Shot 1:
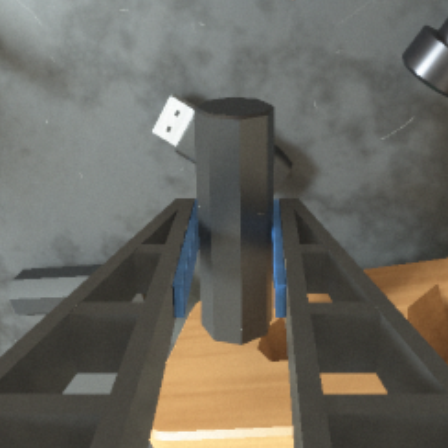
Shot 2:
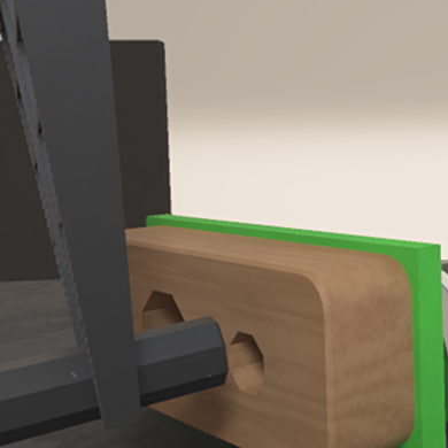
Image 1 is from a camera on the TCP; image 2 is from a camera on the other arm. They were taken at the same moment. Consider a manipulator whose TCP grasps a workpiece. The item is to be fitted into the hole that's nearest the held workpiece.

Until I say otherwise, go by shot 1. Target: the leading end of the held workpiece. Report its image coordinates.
(237, 323)

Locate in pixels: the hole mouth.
(289, 336)

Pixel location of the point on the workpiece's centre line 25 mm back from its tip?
(236, 230)

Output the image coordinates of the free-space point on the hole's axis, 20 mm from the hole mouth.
(265, 272)

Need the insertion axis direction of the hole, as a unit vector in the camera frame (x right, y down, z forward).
[0.31, 0.90, 0.29]

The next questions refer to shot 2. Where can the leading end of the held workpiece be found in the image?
(219, 349)

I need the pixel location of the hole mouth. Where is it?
(246, 363)

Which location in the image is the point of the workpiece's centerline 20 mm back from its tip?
(132, 371)

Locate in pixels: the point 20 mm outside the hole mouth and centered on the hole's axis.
(175, 382)

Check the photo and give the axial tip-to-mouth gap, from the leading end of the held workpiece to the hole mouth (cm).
1.25

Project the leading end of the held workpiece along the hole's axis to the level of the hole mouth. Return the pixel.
(262, 338)

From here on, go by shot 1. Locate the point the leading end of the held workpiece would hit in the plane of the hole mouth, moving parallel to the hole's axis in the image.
(253, 362)

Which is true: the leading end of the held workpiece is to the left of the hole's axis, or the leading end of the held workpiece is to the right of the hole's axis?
left

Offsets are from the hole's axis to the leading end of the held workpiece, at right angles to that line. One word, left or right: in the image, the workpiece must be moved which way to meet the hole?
right

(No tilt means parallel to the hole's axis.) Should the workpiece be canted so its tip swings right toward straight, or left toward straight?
Right

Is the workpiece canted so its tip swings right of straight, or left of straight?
Left

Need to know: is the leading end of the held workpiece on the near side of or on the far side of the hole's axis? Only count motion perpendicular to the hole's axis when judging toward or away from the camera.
near side
